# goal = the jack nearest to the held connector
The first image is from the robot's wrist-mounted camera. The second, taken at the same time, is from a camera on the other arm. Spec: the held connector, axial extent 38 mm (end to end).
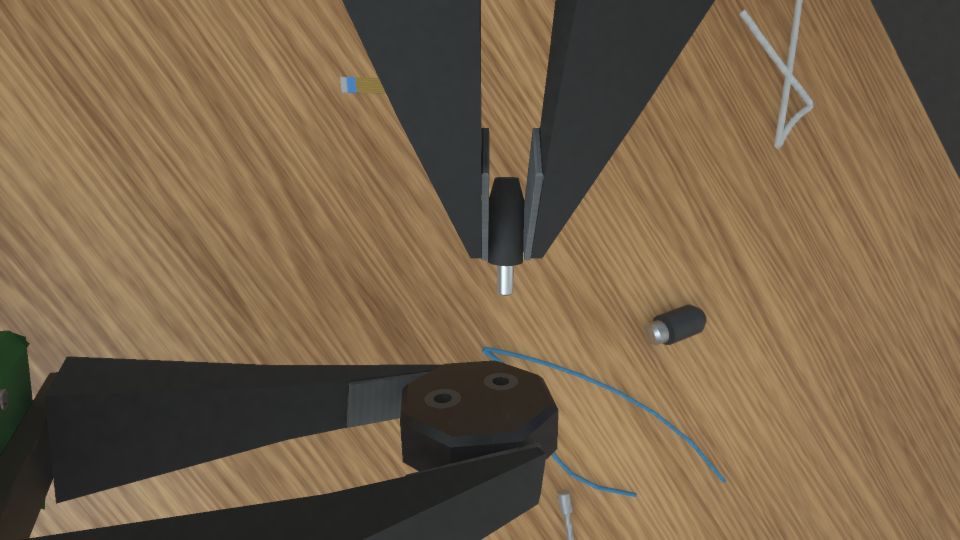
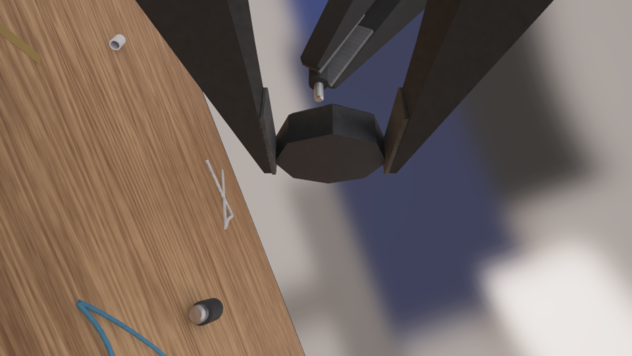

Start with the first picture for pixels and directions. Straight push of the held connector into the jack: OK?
No. Shift the held connector 1.5 mm left and 3.7 mm towards the camera. Then push it straight in.
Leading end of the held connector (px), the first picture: [505, 294]
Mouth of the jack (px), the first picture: [500, 381]
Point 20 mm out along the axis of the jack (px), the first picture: [500, 326]
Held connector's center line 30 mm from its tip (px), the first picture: [506, 202]
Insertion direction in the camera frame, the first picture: [0.02, 0.96, 0.28]
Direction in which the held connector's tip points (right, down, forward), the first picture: [0.00, 0.97, 0.26]
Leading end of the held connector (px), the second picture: [318, 99]
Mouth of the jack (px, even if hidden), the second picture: [323, 143]
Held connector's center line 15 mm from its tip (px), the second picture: [318, 78]
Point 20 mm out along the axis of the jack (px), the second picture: [323, 111]
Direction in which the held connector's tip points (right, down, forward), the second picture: [0.01, 0.91, -0.41]
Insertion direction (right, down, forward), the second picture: [0.00, 0.92, -0.39]
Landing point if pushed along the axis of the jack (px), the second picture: [319, 146]
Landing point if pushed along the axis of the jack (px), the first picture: [505, 375]
